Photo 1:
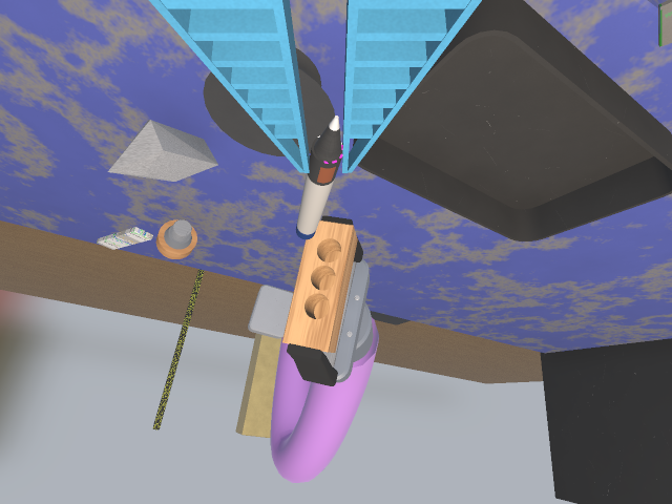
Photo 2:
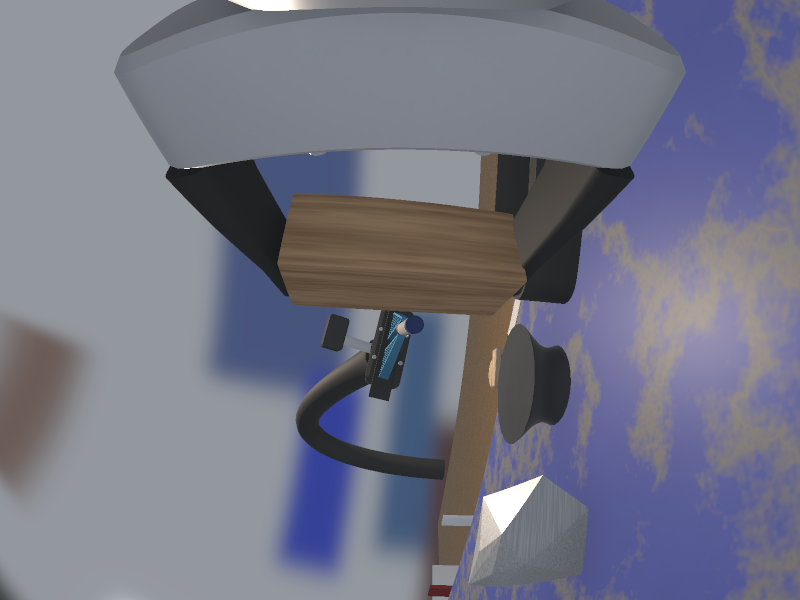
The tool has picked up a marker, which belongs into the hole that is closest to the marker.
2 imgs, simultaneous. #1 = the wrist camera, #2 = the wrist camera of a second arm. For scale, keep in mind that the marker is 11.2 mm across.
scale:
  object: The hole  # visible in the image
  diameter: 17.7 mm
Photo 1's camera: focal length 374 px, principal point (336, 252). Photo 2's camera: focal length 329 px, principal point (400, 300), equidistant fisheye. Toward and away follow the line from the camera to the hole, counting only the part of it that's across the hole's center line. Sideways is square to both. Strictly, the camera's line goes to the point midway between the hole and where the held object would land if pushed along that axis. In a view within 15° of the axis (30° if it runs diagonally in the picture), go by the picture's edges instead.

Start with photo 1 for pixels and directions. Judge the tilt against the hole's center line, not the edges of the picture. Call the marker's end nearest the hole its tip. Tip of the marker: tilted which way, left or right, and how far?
18° to the left
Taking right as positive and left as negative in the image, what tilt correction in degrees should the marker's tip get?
18°
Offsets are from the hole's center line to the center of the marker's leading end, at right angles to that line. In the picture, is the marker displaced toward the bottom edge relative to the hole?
Yes
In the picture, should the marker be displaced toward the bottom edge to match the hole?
No
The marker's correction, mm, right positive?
4.9 mm
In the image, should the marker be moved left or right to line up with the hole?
Right
